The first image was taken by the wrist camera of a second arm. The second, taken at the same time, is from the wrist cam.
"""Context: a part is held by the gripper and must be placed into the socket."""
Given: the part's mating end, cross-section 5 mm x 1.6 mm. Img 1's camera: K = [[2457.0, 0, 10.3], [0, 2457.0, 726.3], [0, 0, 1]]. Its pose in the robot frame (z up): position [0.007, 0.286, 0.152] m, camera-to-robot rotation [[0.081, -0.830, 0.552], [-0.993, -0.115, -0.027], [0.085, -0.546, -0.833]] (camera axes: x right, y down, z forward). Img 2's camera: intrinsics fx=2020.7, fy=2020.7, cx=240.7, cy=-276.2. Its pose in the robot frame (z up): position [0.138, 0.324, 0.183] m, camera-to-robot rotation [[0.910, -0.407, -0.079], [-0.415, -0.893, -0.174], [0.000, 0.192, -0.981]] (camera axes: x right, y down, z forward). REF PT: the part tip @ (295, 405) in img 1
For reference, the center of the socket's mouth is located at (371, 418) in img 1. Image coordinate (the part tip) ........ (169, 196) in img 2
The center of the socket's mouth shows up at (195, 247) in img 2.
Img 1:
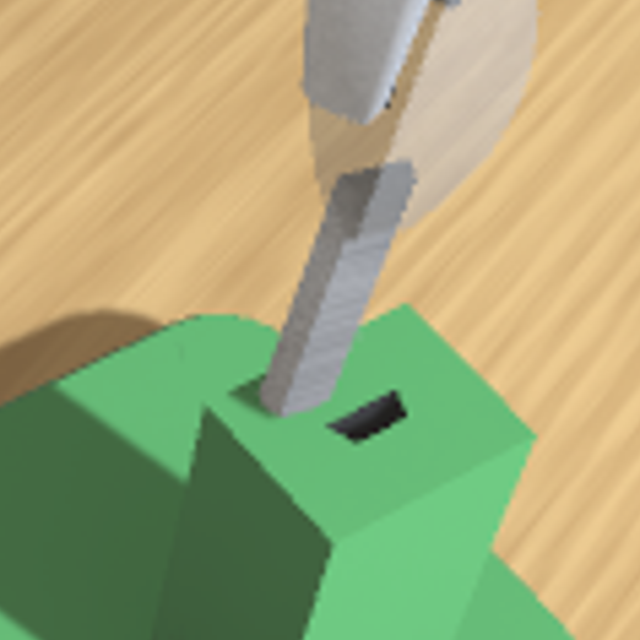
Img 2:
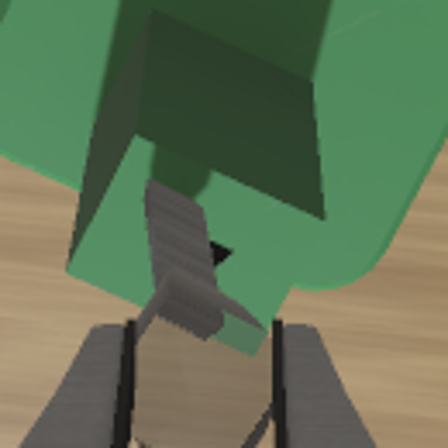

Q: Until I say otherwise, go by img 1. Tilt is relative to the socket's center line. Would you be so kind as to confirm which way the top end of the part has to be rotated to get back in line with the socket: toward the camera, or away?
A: Toward

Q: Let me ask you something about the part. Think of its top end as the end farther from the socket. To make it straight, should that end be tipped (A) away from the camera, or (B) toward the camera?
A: B

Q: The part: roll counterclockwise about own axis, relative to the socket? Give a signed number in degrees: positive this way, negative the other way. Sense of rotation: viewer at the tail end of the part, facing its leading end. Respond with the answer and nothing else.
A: -6

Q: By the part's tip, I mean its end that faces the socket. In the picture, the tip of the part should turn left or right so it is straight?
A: right

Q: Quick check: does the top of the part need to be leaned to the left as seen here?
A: Yes.
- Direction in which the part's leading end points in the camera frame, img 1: [-0.18, 0.60, 0.78]
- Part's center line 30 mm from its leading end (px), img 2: (203, 422)
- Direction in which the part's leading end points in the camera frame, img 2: [-0.10, -0.24, 0.97]
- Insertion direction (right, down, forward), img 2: [0.00, -0.19, 0.98]
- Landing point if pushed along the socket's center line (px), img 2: (169, 194)
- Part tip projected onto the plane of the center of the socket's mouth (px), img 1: (293, 409)

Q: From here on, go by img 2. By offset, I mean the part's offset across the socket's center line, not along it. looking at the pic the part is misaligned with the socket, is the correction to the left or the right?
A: to the right

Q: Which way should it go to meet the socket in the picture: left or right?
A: Right
